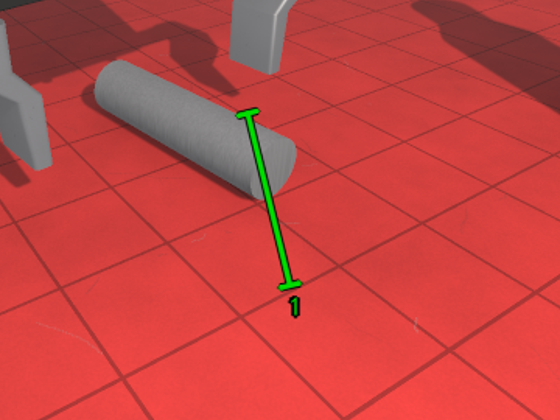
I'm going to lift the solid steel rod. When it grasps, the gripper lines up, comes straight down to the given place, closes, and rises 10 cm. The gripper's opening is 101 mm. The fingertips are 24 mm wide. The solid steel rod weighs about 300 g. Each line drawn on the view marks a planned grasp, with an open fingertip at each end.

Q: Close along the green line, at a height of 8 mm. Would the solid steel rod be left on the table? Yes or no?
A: Yes
